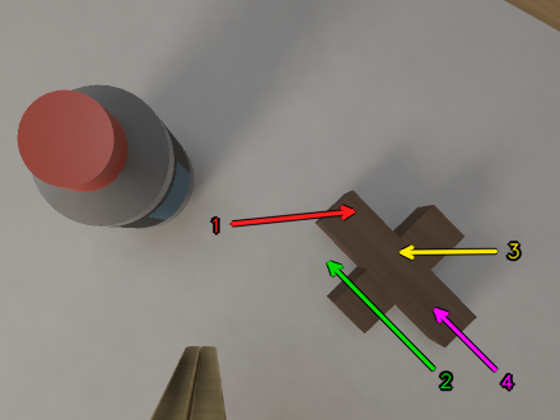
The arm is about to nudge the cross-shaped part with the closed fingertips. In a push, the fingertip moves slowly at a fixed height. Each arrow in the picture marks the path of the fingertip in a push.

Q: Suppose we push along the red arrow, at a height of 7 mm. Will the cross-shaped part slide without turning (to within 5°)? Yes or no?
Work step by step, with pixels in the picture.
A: The push goes from (232, 223) to (352, 211).
In the picture, it goes mostly right.
The center of mass is at (392, 267).
The push's line passes above the center of mass.
Pushing right, above the center of mass, turns it clockwise.
Answer: No
